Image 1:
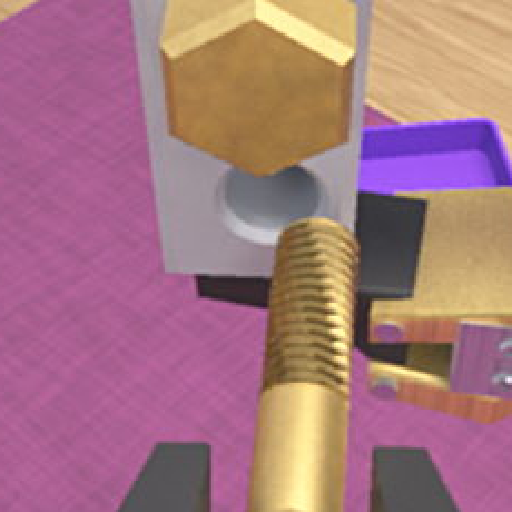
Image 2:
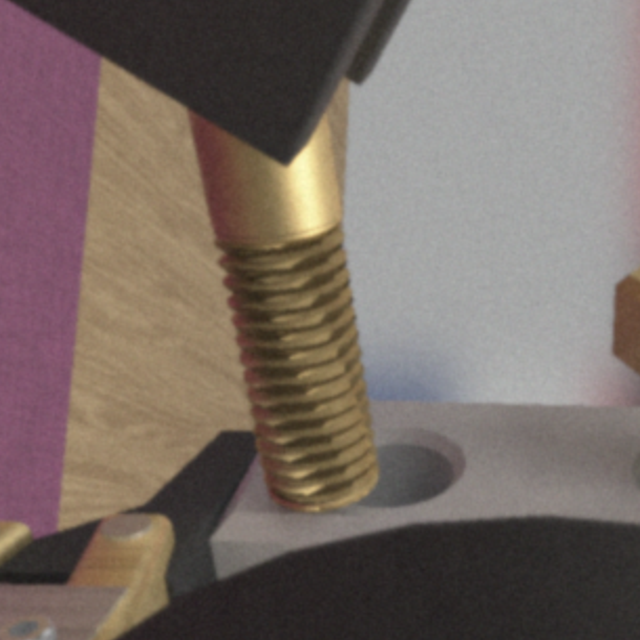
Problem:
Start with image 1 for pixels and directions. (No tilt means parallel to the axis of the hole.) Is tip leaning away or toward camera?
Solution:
toward
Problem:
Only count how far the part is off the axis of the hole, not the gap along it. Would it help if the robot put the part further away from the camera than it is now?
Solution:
No
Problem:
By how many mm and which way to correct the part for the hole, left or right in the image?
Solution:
6.8 mm left
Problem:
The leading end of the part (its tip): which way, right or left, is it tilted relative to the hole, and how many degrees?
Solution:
Right, 2°
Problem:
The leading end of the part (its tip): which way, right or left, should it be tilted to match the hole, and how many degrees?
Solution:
Left, 2°
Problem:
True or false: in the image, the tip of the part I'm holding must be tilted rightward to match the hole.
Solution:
False
